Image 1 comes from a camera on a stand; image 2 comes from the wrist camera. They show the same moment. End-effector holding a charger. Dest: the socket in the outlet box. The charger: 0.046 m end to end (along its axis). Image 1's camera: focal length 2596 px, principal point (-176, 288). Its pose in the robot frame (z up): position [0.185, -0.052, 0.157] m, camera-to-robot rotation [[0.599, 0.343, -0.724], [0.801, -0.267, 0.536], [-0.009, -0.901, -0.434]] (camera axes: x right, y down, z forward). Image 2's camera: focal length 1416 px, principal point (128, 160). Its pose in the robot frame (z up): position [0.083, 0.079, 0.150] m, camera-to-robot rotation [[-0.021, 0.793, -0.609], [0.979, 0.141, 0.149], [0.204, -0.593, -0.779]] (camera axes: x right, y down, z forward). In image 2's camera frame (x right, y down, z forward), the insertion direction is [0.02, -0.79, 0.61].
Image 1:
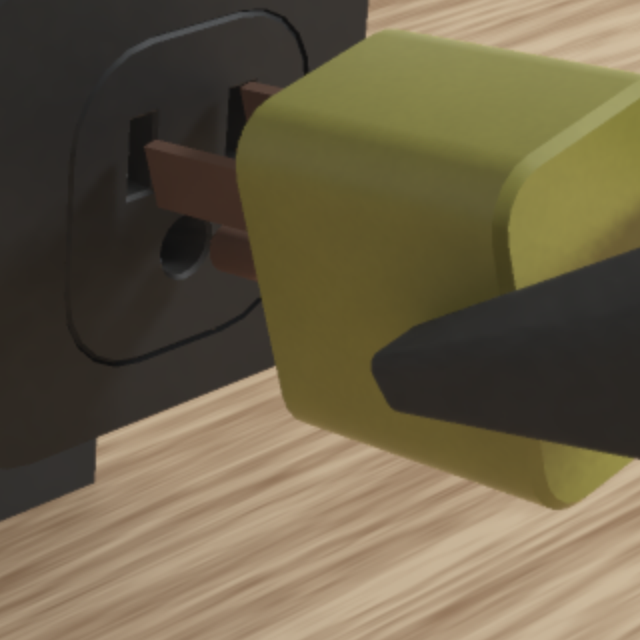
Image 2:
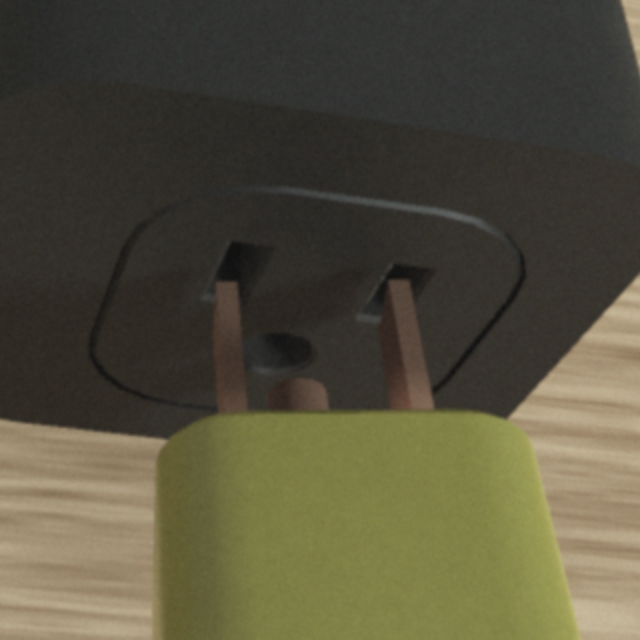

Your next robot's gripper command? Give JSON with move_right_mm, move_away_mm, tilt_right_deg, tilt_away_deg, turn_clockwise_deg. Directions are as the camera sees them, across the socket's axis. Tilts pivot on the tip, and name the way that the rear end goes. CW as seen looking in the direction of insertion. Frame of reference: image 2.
{"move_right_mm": -0.3, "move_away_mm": 0.8, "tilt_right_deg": -3, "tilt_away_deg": 7, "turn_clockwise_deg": 12}
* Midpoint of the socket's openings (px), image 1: (189, 189)
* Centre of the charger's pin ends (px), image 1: (212, 191)
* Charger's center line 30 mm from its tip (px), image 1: (462, 257)
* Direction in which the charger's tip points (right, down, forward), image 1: [-0.59, -0.22, 0.77]
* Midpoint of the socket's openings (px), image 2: (296, 318)
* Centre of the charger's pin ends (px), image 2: (302, 346)
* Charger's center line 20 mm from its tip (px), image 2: (331, 580)
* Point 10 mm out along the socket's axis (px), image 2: (303, 432)
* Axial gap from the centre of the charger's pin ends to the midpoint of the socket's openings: 2.9 mm
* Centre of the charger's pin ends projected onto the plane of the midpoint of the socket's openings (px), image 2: (300, 313)
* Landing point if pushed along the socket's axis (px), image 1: (190, 181)

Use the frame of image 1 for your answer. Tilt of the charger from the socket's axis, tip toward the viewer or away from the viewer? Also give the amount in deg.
Away, 4°

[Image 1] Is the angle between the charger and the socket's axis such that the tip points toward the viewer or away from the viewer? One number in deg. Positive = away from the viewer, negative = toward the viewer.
4
